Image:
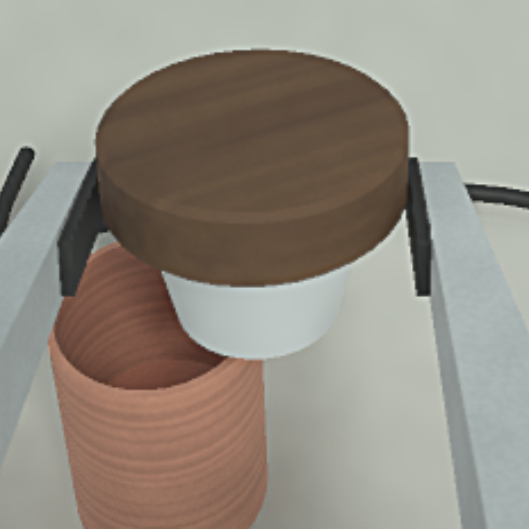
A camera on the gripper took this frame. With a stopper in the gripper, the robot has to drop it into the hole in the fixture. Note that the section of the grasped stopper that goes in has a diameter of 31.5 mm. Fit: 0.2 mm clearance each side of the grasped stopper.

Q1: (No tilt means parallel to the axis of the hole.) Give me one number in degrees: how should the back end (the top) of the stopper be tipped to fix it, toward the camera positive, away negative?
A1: +7°
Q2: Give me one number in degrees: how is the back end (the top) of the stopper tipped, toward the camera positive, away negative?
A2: -7°
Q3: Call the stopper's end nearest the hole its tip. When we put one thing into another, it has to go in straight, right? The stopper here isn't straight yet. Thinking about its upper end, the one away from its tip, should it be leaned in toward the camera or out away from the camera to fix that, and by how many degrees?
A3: In toward the camera, 7 degrees.
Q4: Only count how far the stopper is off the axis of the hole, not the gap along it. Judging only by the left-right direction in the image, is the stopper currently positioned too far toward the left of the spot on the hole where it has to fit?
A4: No
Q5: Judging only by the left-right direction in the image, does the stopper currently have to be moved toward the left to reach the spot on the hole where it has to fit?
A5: Yes
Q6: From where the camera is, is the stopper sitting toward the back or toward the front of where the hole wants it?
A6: front
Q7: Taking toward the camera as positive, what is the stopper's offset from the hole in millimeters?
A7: 10.3 mm
